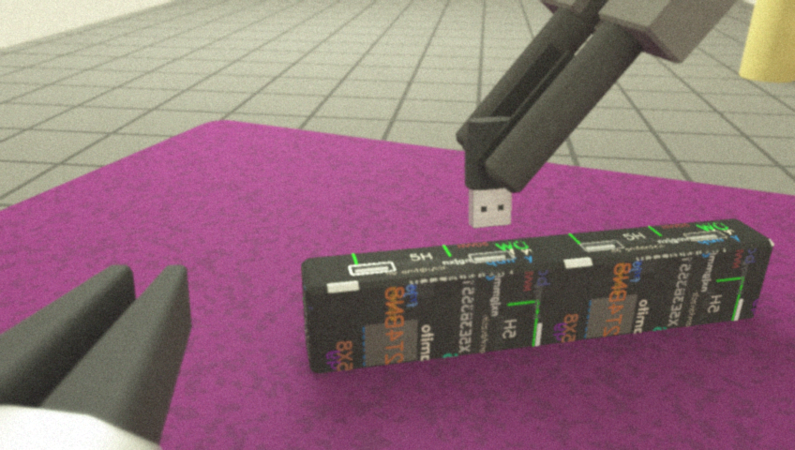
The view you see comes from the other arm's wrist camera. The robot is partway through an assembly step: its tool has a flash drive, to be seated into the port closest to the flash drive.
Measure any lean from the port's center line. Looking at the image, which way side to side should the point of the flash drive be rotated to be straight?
Left
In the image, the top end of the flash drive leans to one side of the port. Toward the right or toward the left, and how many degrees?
Toward the left, 4°
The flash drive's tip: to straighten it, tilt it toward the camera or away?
Away, by 7°.
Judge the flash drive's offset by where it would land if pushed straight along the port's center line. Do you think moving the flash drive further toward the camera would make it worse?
No
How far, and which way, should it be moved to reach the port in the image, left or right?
1 mm right
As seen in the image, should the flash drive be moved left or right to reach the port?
Right
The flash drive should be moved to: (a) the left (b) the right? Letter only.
b
